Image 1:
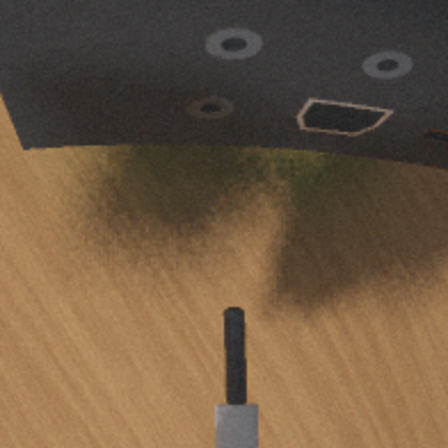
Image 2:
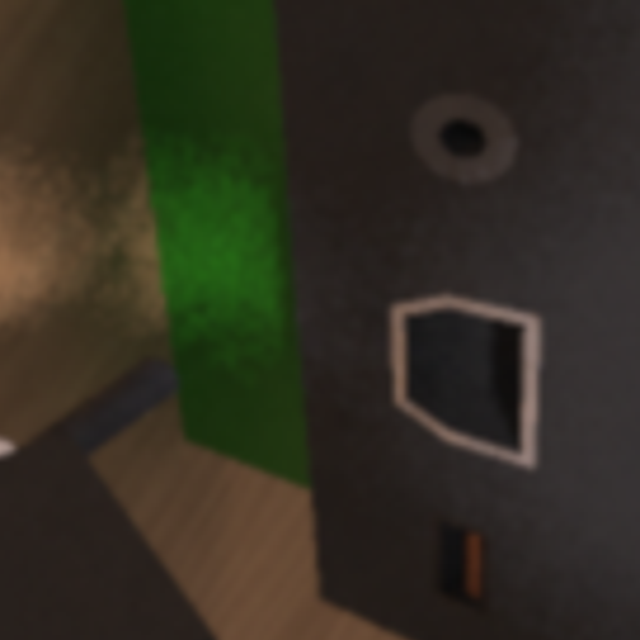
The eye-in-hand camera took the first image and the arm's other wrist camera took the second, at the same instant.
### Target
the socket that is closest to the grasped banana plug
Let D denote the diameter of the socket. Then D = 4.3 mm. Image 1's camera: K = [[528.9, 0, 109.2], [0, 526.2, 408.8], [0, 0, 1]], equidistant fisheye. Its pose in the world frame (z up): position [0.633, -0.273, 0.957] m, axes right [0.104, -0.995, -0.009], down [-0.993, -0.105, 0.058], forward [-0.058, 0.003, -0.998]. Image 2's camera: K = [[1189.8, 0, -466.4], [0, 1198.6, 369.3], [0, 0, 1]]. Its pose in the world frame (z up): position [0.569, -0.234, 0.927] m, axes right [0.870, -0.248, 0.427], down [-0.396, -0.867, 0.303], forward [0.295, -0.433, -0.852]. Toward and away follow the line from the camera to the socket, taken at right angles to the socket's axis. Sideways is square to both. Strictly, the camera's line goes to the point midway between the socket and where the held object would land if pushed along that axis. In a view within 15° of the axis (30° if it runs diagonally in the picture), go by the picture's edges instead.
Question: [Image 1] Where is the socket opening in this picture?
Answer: [211, 108]
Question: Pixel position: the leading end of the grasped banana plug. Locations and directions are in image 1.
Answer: [233, 308]
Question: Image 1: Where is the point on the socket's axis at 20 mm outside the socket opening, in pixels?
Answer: [219, 197]
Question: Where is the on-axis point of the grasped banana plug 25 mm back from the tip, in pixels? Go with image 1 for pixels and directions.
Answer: [236, 442]
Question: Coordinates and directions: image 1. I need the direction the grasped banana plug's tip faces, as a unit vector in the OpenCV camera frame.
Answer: [-0.03, -1.00, -0.06]
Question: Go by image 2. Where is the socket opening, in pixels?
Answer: [462, 138]
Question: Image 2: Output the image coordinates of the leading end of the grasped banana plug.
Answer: [163, 372]
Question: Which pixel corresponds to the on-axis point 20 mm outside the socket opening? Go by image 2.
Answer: [324, 238]
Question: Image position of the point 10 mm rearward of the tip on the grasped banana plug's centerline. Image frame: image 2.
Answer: [82, 431]
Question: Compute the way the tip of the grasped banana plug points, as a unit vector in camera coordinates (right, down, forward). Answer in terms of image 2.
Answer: [0.83, -0.51, 0.24]
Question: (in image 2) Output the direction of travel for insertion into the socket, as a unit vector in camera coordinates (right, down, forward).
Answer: [0.83, -0.51, 0.23]
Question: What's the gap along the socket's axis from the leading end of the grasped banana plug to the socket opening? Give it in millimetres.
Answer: 42.0 mm
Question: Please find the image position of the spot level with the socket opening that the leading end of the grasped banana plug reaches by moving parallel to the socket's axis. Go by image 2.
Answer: [466, 151]
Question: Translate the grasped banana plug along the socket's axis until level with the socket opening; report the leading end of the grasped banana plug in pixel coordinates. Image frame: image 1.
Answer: [217, 107]
